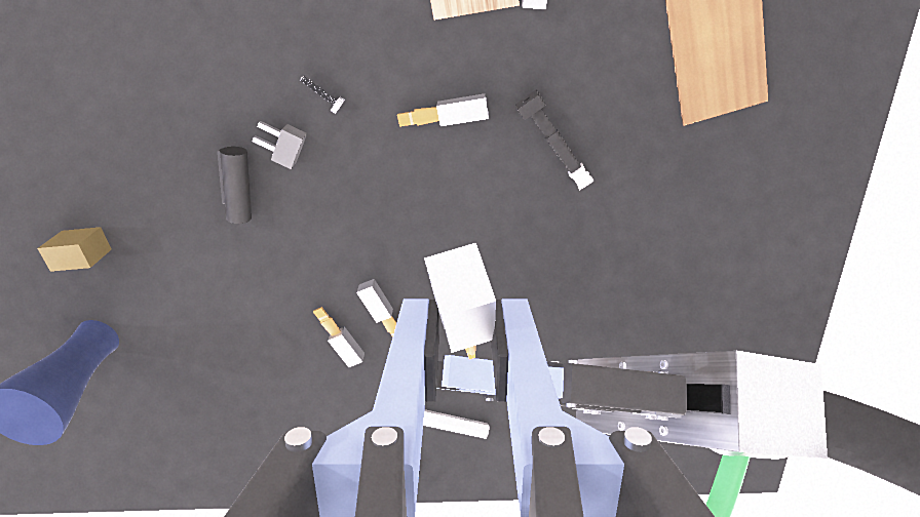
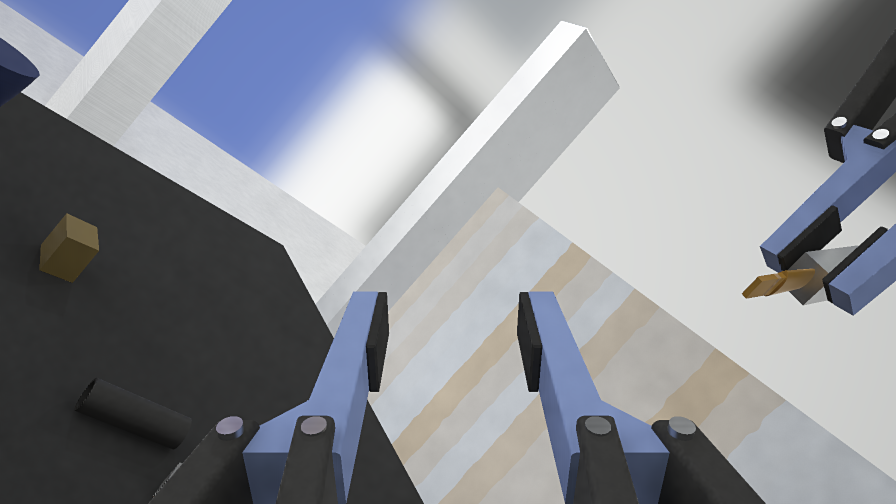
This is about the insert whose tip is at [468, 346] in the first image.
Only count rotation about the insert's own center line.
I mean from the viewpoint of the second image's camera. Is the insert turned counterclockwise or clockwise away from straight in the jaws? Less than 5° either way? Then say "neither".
clockwise

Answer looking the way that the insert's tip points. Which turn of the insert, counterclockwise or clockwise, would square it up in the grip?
clockwise

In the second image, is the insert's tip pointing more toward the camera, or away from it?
toward
